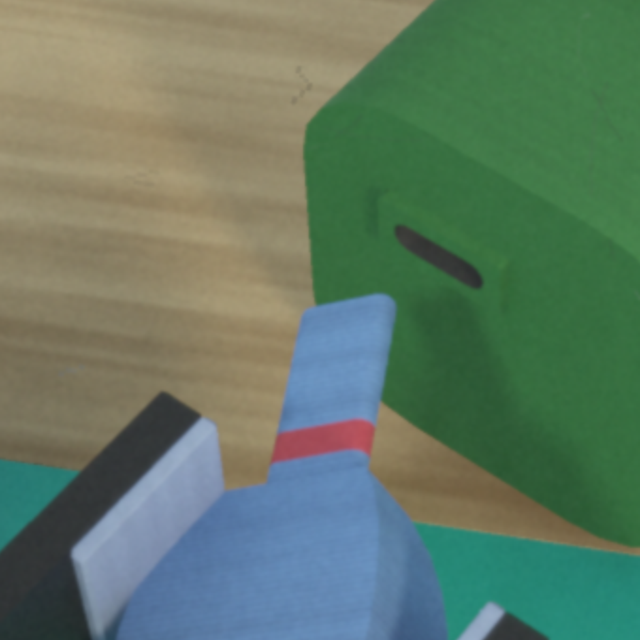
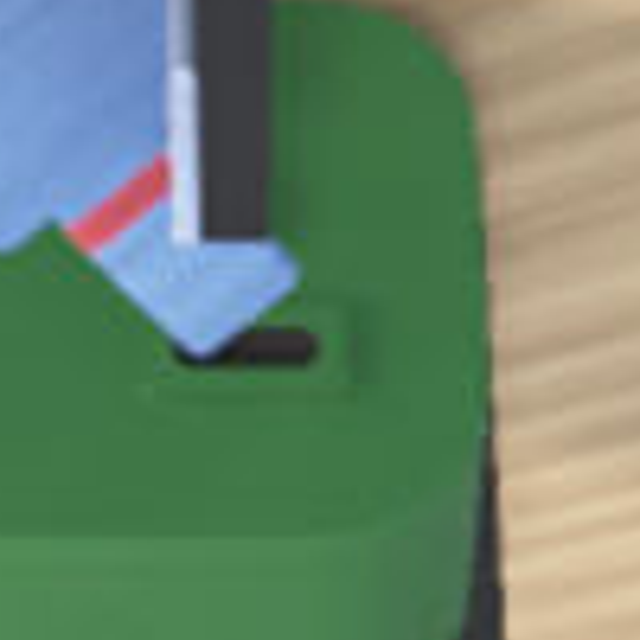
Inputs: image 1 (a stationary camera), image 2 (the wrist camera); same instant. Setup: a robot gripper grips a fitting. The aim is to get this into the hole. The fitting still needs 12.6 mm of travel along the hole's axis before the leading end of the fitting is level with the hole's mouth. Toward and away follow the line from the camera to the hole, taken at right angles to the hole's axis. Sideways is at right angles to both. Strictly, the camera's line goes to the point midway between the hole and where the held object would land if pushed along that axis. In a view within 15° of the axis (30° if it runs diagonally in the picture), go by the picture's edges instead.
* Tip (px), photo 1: [349, 308]
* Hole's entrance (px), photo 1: [438, 256]
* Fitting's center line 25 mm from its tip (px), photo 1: [299, 568]
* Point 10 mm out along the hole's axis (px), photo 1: [369, 330]
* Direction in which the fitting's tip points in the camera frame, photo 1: [0.07, -0.75, 0.65]
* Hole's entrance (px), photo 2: [246, 347]
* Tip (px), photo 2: [243, 308]
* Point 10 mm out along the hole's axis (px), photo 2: [245, 256]
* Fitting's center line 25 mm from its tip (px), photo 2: [25, 85]
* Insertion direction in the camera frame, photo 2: [0.00, 0.58, 0.82]
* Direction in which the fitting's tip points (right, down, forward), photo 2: [0.49, 0.49, 0.72]
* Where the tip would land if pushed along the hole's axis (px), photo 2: [244, 421]
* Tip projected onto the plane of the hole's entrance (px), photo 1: [439, 215]

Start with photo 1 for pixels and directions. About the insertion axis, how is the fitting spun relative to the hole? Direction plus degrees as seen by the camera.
CCW 26°

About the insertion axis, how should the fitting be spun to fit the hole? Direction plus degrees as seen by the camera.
CW 26°

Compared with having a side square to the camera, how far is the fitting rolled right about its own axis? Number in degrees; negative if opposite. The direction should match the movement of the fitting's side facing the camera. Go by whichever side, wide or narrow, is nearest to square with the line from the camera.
-34

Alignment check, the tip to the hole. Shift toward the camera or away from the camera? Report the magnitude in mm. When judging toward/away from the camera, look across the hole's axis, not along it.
Away, 5.6 mm

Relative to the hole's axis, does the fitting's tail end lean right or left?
Right

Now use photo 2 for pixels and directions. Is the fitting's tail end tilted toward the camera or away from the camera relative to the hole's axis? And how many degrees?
0°
